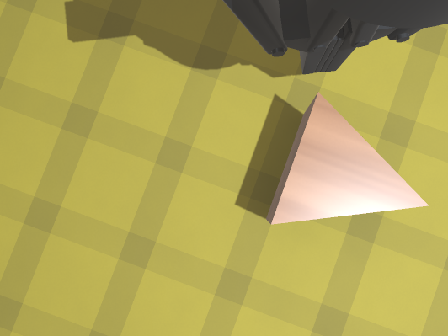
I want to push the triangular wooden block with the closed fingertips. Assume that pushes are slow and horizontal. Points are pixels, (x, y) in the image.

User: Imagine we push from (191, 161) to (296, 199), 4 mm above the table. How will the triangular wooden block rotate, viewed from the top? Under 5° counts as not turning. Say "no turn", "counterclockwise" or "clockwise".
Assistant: counterclockwise
